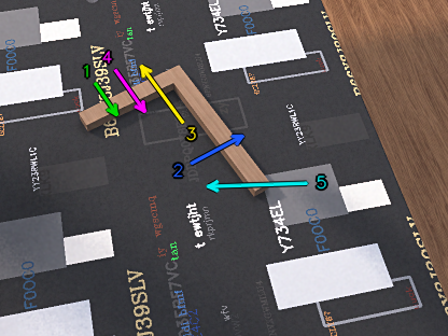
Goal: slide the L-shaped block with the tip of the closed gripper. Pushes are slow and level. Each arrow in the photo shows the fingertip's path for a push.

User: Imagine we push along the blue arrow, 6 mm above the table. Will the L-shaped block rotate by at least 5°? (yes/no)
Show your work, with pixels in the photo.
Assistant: The push goes from (191, 163) to (242, 136).
In the photo, it goes mostly right.
The center of mass is at (181, 117).
The push's line passes below the center of mass.
Pushing right, below the center of mass, turns it counterclockwise.
Answer: yes
